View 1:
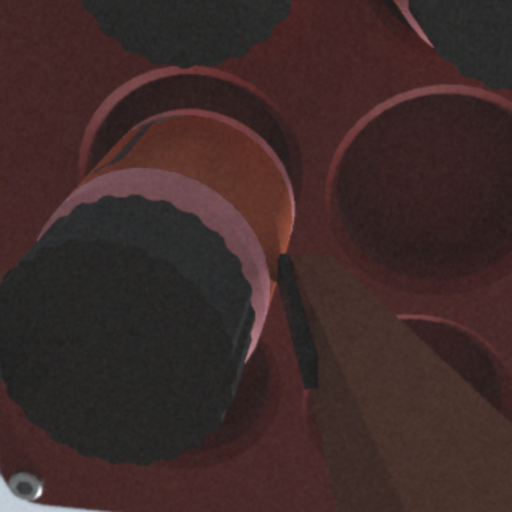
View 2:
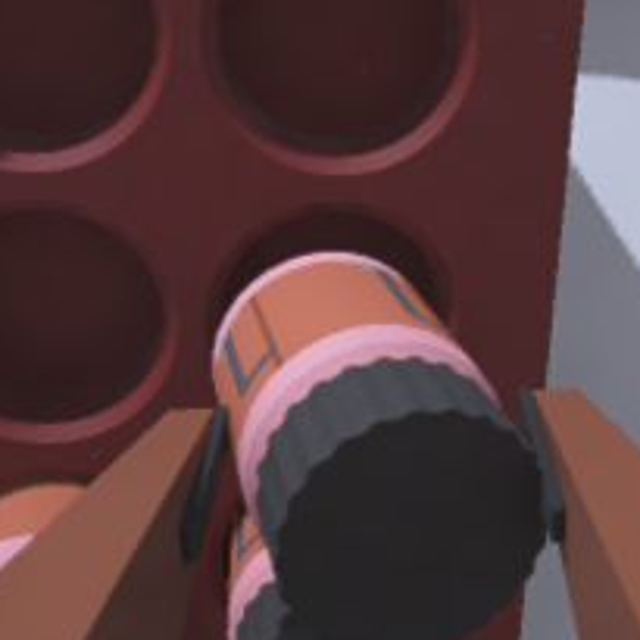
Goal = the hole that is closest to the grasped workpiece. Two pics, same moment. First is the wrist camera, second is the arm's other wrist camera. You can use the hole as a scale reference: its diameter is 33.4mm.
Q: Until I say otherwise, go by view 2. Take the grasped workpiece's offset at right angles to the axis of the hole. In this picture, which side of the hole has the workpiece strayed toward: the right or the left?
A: It has strayed toward the left.
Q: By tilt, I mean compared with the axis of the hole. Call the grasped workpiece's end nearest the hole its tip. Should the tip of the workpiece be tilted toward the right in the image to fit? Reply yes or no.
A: yes
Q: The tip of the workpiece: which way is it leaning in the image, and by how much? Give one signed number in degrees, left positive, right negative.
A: 8.6°
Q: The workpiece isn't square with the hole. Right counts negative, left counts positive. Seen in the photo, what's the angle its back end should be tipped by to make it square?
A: 8.6°
